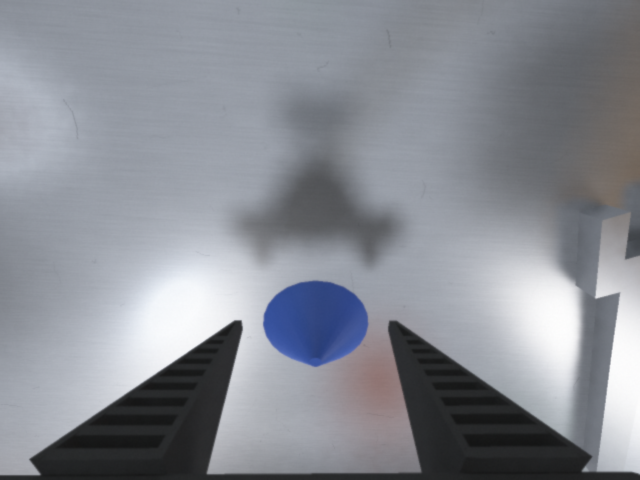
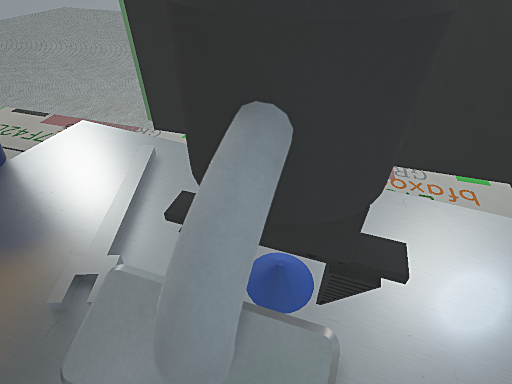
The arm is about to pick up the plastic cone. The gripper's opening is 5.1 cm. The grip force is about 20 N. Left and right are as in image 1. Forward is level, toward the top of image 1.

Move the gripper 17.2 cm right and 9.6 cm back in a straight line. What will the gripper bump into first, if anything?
Nothing
